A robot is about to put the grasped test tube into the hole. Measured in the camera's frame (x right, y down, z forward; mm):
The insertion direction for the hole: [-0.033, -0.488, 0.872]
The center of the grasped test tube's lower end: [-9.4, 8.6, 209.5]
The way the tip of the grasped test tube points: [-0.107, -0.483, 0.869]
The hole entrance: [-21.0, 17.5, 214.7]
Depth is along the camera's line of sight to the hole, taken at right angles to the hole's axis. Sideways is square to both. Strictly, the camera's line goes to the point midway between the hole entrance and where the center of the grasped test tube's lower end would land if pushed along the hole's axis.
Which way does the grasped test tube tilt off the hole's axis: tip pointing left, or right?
Left

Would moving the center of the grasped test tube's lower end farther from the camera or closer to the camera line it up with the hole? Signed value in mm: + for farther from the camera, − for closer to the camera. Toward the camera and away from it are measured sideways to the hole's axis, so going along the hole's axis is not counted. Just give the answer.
11.1

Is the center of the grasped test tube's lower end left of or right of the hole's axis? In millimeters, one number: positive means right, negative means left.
10.7

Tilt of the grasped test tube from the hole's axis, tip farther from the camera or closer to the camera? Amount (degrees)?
0 degrees
